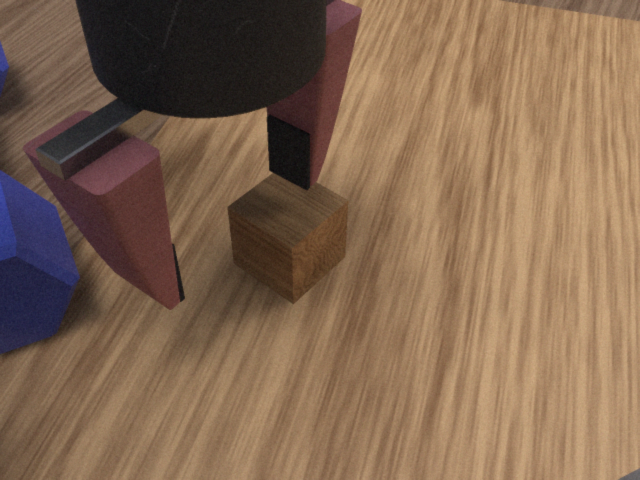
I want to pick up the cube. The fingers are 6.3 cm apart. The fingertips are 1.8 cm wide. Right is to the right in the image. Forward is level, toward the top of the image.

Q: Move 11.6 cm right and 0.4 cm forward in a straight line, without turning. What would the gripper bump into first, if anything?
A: Nothing
